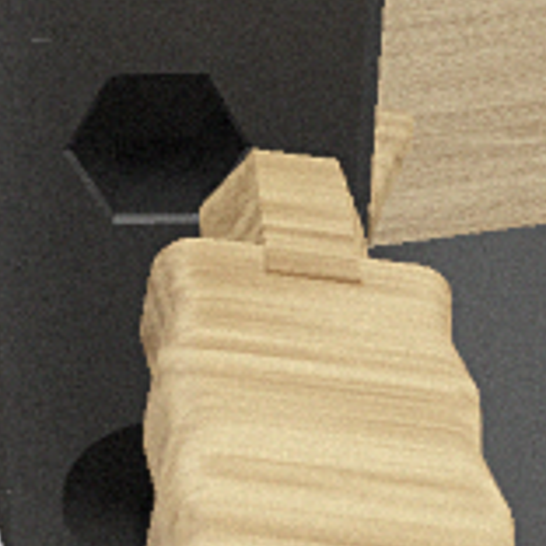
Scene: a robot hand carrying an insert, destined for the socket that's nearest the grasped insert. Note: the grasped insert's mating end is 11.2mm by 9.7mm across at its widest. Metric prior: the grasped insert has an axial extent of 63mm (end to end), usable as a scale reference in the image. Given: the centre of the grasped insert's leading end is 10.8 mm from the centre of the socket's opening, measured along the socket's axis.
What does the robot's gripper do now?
Turn the insert 9.3° anticlockwise, as seen from its back end. Shift the insert 8.0 mm to the left. Then slide it straight in.

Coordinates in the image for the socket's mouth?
(158, 150)

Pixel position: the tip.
(280, 215)

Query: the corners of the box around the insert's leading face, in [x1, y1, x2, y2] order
[206, 150, 355, 277]

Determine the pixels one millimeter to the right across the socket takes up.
13.9

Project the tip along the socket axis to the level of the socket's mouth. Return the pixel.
(270, 141)

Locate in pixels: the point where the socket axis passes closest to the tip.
(161, 224)

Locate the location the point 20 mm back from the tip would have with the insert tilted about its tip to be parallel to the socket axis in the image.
(304, 383)
